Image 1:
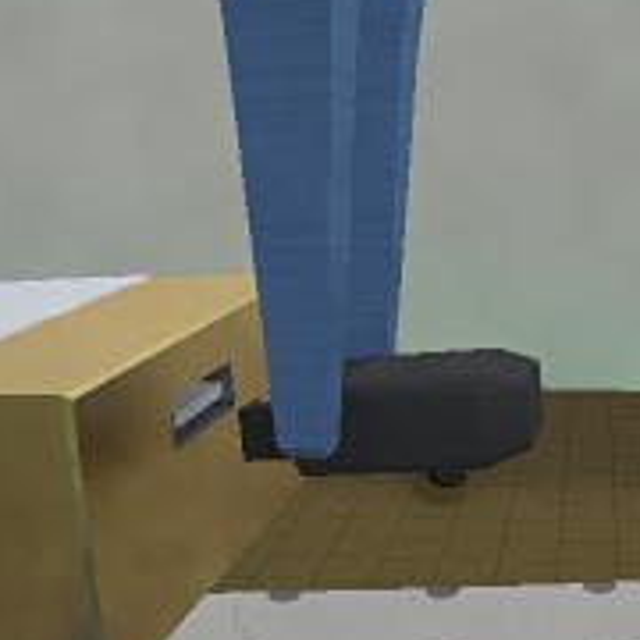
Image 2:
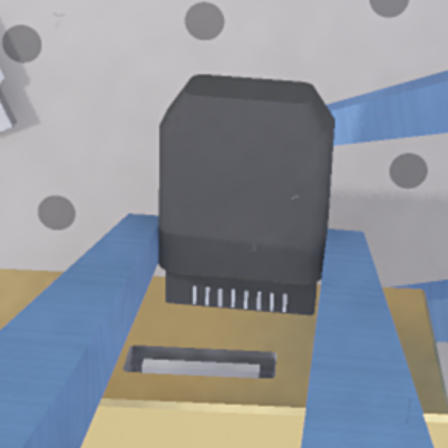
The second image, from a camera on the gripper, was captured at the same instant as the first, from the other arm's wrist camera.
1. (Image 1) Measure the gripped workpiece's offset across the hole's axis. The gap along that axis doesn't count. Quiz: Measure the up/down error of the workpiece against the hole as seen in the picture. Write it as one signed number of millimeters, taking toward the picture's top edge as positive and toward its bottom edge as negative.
-2 mm
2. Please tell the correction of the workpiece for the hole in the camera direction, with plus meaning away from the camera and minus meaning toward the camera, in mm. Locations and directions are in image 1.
+6 mm
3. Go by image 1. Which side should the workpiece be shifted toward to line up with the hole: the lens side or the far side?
the far side
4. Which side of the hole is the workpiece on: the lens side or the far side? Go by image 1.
the lens side
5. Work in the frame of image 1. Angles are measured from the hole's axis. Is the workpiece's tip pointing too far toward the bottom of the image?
Yes
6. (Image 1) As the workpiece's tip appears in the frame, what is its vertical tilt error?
Tip tilted down
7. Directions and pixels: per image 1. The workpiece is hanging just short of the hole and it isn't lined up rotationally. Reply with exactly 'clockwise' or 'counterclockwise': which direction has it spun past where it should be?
clockwise
